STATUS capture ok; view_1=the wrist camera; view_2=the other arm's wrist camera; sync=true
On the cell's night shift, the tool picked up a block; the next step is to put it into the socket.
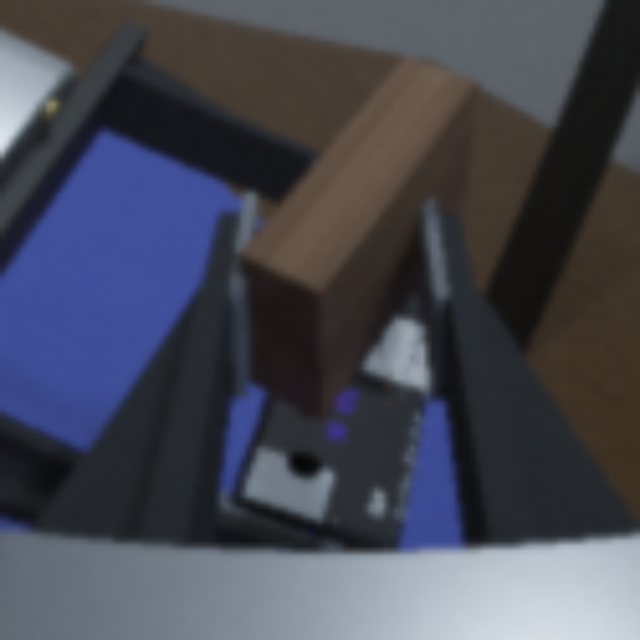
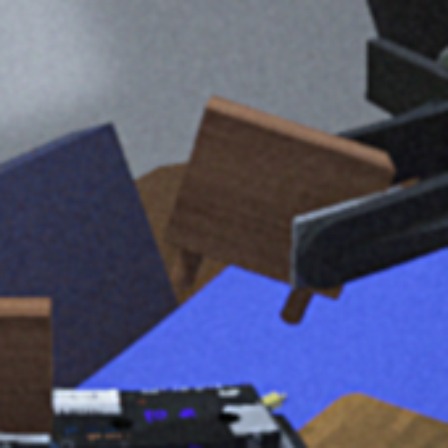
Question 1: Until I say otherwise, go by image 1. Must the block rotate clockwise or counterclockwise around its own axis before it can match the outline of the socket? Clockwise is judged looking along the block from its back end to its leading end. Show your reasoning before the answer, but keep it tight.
Across its leading end, its midline runs from (346, 335) to (378, 350)
Matched to the socket, that would run from (344, 339) to (380, 345)
So it's rolled about 18° clockwise
Final answer: counterclockwise
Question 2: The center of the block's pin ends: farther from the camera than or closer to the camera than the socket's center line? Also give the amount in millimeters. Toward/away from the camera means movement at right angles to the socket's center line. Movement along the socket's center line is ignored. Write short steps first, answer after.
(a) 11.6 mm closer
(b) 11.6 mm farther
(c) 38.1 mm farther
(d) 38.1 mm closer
Image 1: leading end at (362, 342), socket at (320, 410)
Image 2: leading end at (235, 302), socket at (175, 421)
Let g be the gap along the axis, d the offset away from image 1's camera, and s the offset to the right in image 1
s ≈ 0.9 mm
In image 1 it looks 11.6 mm out along the axis: 0.67 g + 0.74 d = 11.6
In image 2 it looks 11.6 mm across the axis (right is positive): -1.0 d - 0.03 s = 11.6
Solving: g = 30.2 mm, d = -11.6 mm
Final answer: a
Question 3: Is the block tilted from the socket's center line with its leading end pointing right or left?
right
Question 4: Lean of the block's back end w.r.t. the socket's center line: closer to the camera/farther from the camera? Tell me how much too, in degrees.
16° closer
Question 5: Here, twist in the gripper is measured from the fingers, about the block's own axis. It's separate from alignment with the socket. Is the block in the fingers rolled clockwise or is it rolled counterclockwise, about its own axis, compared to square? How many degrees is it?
30° clockwise
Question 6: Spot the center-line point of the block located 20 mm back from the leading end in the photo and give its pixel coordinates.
(364, 263)
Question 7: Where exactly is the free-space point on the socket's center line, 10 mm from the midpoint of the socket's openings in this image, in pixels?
(339, 374)
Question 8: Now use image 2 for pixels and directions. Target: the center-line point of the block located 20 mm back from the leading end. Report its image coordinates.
(267, 223)
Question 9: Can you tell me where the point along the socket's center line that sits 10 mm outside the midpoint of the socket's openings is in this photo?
(178, 384)
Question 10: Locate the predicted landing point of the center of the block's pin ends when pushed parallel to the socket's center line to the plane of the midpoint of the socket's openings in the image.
(225, 419)
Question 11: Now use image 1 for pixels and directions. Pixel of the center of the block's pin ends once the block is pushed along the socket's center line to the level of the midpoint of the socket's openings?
(300, 458)
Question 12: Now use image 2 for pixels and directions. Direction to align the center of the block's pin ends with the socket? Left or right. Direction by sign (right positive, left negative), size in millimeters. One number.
-11.6
